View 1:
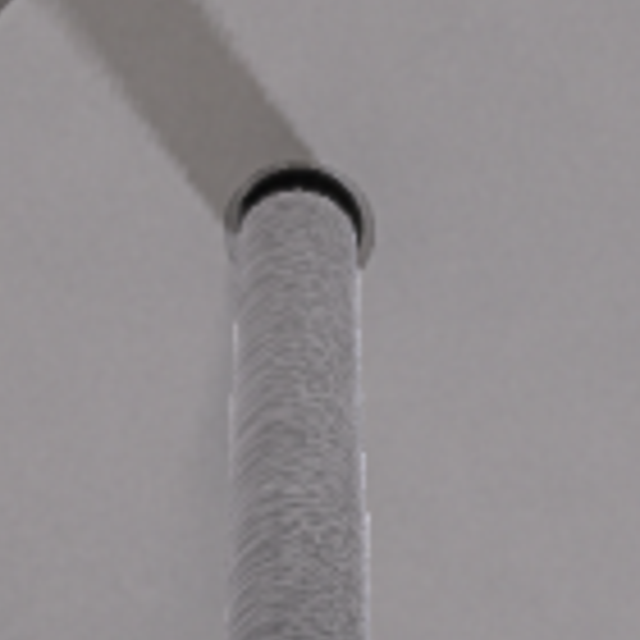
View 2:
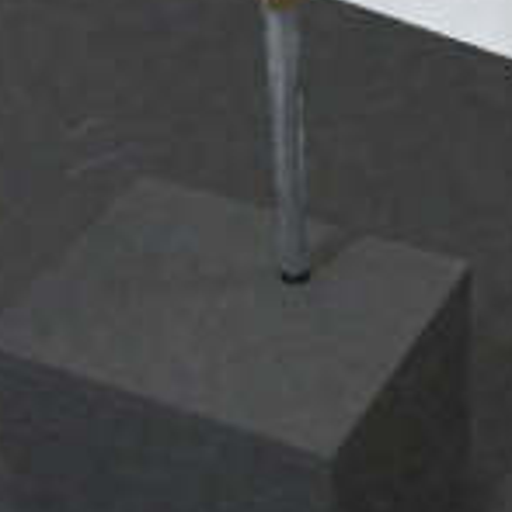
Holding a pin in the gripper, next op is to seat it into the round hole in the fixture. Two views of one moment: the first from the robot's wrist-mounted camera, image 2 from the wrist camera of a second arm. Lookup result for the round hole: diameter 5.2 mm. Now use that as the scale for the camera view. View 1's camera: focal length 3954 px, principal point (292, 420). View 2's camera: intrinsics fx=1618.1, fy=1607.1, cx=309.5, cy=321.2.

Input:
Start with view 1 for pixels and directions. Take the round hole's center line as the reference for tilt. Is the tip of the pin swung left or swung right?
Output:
It's swung left.
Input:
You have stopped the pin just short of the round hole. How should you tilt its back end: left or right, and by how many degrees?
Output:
Left, 1.8°
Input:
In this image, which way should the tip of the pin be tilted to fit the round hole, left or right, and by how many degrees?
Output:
Right, 1.8 degrees
